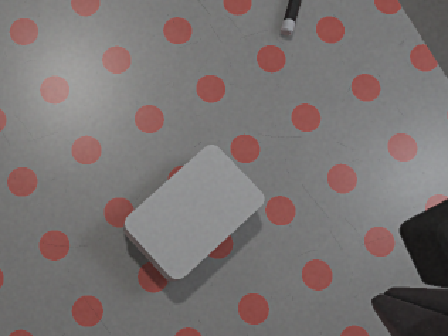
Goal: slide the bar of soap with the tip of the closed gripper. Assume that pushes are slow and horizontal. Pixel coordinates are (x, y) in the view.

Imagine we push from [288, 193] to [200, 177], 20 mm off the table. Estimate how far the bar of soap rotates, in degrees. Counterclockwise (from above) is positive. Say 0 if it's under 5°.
26
